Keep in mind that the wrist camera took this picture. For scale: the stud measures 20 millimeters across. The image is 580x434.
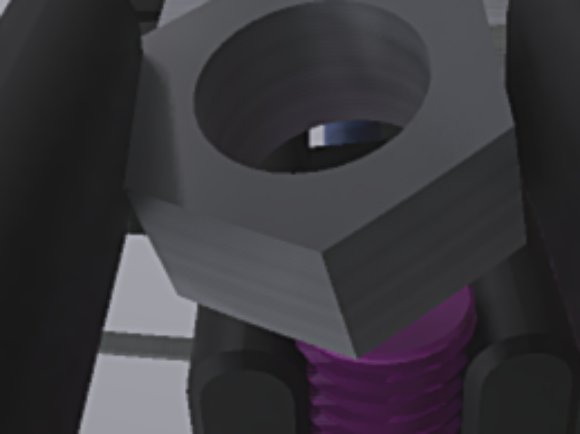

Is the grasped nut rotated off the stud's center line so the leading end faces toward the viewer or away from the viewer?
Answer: away

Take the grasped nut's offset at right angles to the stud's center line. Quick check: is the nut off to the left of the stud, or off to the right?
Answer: It's off to the left.

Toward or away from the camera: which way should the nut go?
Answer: Away from the camera

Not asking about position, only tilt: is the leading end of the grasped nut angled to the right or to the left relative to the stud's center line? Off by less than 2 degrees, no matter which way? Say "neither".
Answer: right
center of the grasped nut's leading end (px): [344, 199]
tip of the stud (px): [383, 296]
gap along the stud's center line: 15.1 mm
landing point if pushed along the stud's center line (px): [348, 314]
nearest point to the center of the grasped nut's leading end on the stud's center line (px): [381, 181]
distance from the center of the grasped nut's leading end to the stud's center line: 4.6 mm
